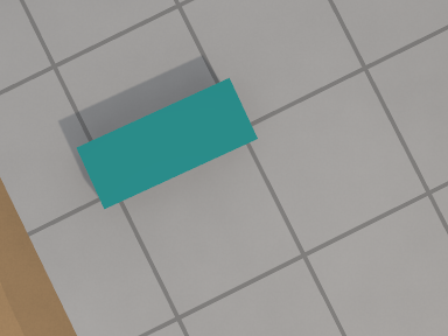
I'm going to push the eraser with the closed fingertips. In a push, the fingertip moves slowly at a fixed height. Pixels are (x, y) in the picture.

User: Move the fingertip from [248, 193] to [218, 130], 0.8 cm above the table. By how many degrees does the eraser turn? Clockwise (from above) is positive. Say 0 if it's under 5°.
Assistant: -22
